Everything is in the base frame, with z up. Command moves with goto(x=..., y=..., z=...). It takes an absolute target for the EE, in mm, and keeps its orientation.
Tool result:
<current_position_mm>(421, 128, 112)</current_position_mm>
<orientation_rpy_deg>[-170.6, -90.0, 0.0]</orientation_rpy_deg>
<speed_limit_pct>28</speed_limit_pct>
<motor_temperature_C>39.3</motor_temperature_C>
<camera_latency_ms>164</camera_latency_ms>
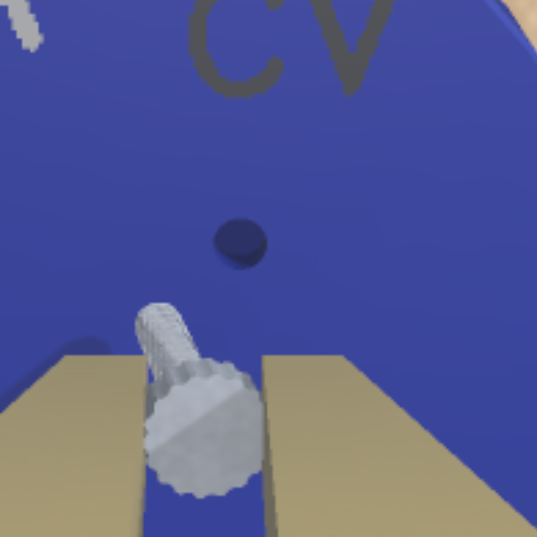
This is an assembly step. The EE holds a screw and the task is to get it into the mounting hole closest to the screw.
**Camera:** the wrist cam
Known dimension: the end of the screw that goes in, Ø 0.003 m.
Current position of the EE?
(421, 128, 112)
